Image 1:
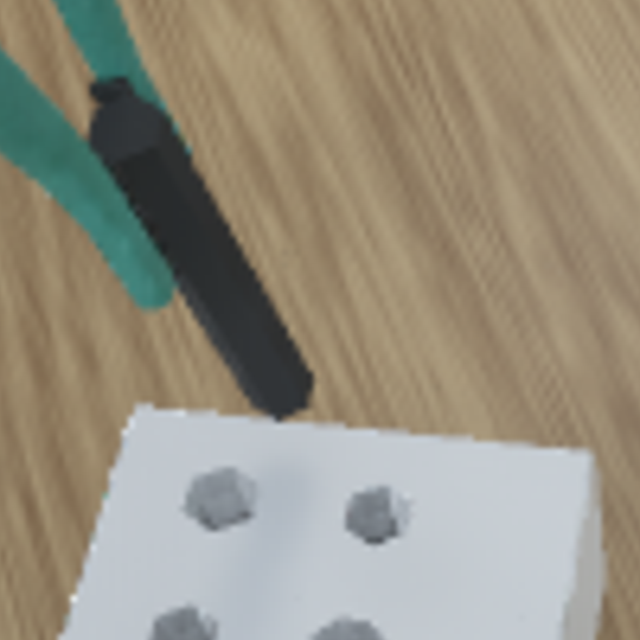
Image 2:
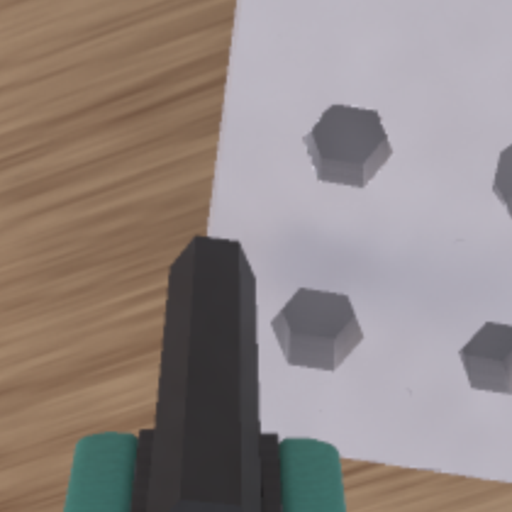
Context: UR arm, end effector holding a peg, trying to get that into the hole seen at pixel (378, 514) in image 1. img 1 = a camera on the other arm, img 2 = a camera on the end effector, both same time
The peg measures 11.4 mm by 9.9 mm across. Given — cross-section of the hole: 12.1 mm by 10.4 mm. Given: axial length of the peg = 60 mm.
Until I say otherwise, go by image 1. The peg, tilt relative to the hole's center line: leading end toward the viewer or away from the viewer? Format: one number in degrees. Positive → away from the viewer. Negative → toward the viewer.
2

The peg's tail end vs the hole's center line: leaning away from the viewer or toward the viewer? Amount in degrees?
toward, 2 degrees

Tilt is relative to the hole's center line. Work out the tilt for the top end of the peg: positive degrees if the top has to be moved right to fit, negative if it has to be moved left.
+8°

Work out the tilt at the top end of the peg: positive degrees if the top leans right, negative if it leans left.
-8°

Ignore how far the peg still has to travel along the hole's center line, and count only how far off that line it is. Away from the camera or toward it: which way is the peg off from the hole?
away
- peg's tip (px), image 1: (283, 392)
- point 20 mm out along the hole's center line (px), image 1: (357, 440)
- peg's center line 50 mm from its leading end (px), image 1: (156, 181)
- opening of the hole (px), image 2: (348, 146)
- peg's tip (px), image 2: (212, 272)
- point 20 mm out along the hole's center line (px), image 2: (349, 183)
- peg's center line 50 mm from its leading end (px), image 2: (206, 484)
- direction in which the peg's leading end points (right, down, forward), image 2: [-0.06, -0.53, 0.85]
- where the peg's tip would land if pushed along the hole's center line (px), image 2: (218, 250)
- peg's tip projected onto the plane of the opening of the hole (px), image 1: (296, 429)
